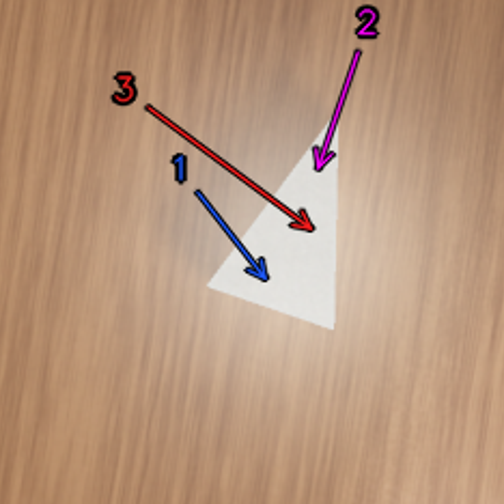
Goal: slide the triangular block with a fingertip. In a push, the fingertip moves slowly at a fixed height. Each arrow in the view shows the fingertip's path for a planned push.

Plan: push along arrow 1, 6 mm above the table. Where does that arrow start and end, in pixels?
From [197, 192] to [265, 278]

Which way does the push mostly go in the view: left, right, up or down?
down

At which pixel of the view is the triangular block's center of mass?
[292, 242]

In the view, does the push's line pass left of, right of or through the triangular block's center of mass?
Left of it

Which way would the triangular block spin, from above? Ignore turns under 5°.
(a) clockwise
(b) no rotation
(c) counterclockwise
c
